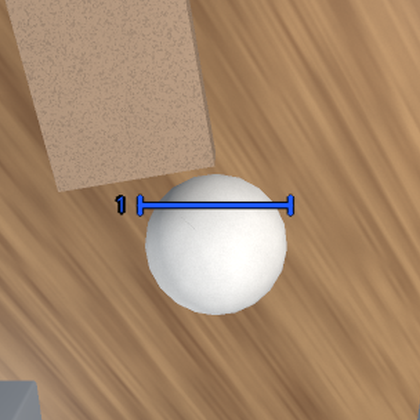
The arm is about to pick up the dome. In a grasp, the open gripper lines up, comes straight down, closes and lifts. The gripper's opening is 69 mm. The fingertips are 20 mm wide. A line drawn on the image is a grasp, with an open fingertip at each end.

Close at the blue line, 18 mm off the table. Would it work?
No
